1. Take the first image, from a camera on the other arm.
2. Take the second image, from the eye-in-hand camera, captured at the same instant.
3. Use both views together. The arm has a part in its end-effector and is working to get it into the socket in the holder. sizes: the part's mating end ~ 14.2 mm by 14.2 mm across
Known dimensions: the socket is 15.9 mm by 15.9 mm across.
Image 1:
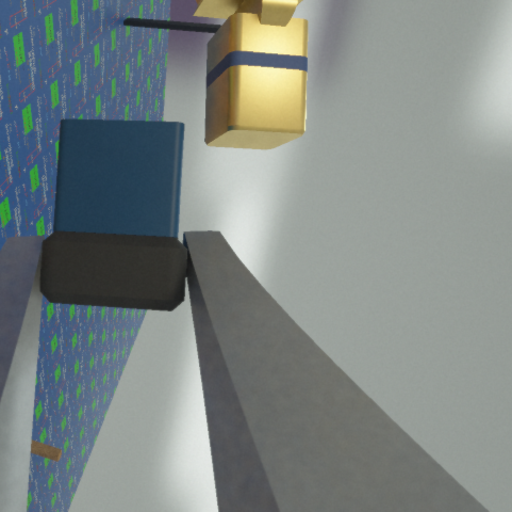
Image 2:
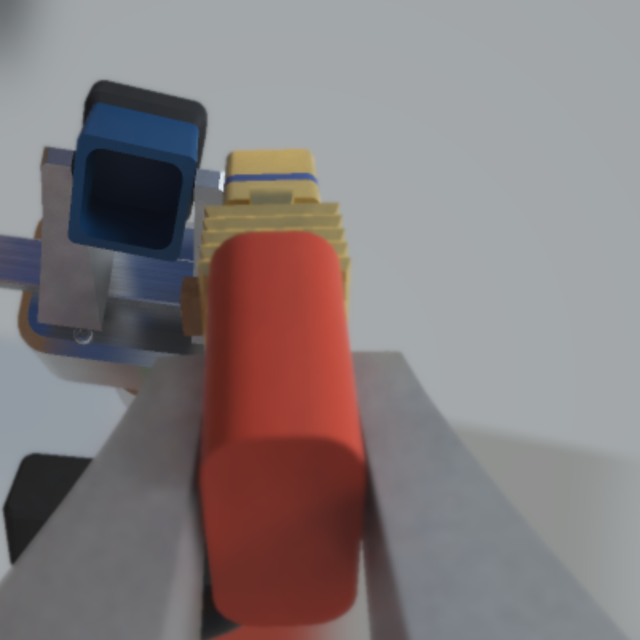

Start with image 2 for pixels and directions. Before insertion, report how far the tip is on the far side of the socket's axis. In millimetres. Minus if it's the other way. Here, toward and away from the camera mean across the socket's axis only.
-5
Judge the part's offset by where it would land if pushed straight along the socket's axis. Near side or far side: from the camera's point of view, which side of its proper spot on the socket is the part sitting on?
Near side
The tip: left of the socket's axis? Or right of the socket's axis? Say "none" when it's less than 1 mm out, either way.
Right
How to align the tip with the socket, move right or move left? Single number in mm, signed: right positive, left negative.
-23
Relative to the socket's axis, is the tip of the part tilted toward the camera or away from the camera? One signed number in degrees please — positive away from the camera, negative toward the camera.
-2
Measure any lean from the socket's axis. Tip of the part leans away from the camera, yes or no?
No
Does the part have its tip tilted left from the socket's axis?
No
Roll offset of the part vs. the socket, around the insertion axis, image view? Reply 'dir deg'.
ccw 15
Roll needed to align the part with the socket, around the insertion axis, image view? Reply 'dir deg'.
cw 15
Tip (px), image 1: [252, 140]
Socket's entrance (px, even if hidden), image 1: [126, 137]
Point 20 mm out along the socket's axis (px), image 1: [133, 22]
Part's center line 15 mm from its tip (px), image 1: [254, 57]
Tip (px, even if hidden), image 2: [270, 189]
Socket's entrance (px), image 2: [130, 201]
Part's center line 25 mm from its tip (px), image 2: [273, 263]
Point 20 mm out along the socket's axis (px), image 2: [117, 254]
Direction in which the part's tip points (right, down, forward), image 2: [-0.02, -0.61, 0.79]
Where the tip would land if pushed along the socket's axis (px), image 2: [269, 184]
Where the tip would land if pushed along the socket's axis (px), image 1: [251, 152]
